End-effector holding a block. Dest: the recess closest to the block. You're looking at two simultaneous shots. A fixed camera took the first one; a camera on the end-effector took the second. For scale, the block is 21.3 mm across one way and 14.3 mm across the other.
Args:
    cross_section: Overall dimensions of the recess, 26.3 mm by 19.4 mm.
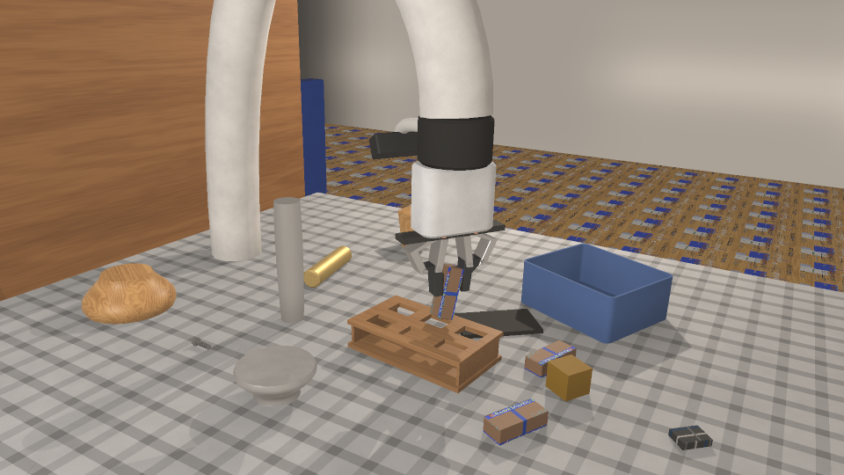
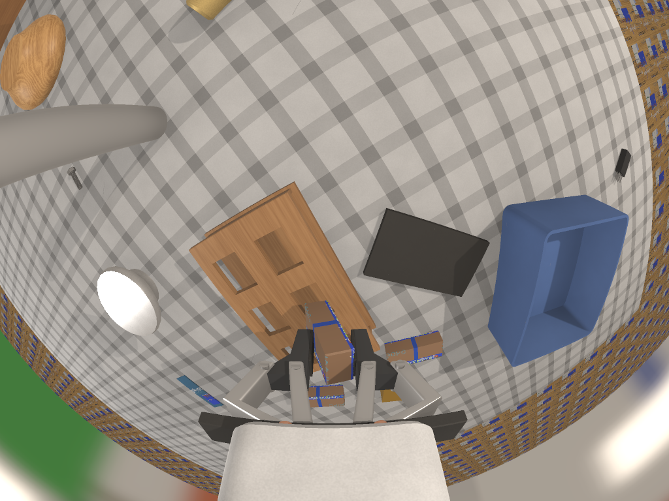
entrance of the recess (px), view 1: (436, 320)

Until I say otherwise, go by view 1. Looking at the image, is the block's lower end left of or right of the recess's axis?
right

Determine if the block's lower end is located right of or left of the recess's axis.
right
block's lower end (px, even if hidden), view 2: (316, 315)
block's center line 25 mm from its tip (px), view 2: (326, 338)

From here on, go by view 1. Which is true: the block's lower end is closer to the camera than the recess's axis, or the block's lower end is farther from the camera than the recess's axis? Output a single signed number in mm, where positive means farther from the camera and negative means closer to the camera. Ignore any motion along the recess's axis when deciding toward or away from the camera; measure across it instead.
-3.4
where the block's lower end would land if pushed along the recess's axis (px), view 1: (440, 322)
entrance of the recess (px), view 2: (312, 302)
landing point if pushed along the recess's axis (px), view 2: (316, 309)
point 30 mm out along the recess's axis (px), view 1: (437, 293)

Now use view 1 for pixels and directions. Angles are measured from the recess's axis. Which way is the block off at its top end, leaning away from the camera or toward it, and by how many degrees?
Away from the camera, 14°

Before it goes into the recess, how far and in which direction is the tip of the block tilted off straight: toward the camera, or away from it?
14° toward the camera
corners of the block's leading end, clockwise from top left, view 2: (305, 303), (325, 300), (326, 326), (307, 329)

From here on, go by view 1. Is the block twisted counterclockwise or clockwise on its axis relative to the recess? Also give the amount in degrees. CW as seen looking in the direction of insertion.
27° clockwise
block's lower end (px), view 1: (441, 316)

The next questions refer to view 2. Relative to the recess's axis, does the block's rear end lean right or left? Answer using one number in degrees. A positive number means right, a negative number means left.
+15

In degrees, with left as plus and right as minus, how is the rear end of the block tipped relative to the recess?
-15°
